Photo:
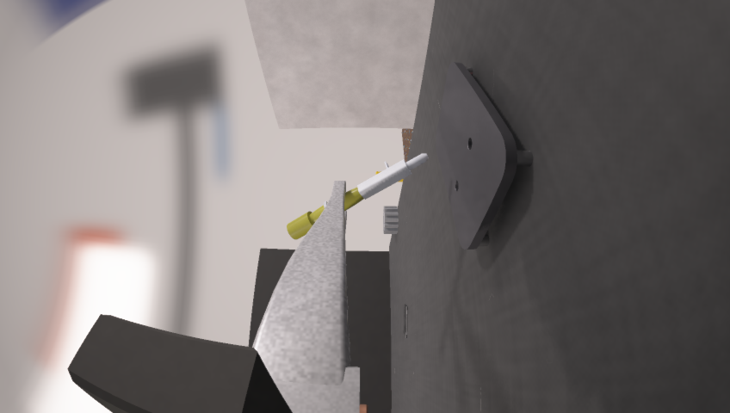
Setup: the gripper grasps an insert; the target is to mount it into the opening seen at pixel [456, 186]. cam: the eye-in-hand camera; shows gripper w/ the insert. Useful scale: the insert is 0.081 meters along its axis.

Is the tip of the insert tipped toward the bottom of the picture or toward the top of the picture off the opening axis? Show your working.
Tip at (427, 155)
50 mm back along its center line: (338, 205)
If it were straight, that would be at (319, 154)
The difference has a component of 51.9 px toward the bottom of the picture
At about 2.08 px/mm, that's 51.9 / 2.08 = 25.0 mm
Its tail end leans asin(25.0 / 50) = 30° that way, so its tip points toward the top of the picture
=> up

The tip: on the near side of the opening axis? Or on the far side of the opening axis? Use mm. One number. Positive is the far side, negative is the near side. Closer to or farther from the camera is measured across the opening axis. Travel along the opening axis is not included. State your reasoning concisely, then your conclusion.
Tip at (427, 155), opening at (456, 186)
Gap along the axis ≈ 12.4 mm
Pushed straight in, it lands at (452, 156)
Its miss has a component of 4.6 px to the far side
Scale that way ≈ 0.65 px/mm
Offset = 4.6 / 0.65 = 7.1 mm
=> +7.1

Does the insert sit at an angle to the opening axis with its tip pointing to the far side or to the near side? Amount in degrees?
near side, 14 deg

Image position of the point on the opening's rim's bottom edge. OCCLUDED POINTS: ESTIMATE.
(456, 191)

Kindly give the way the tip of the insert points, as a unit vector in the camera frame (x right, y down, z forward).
[0.84, -0.46, -0.28]

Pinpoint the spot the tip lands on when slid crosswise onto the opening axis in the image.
(430, 185)
